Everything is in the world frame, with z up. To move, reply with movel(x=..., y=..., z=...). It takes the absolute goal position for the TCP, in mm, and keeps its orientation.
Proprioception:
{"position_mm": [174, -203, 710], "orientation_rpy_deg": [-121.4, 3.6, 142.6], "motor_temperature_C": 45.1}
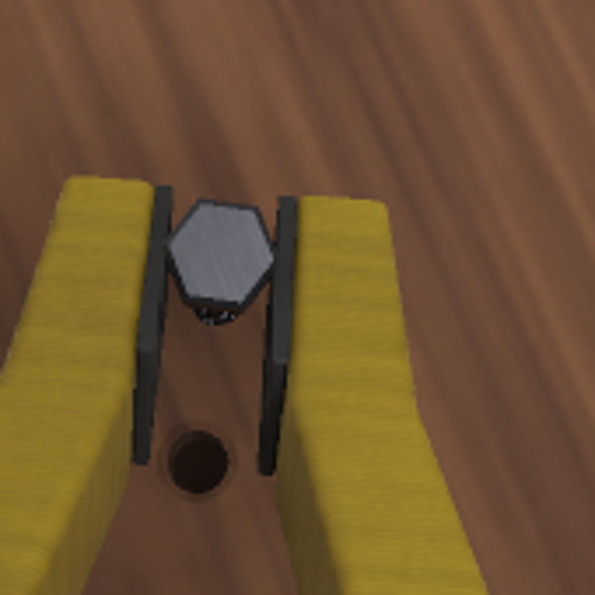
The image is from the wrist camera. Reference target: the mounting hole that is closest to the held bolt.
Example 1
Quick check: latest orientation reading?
[-121.4, 3.6, 142.6]
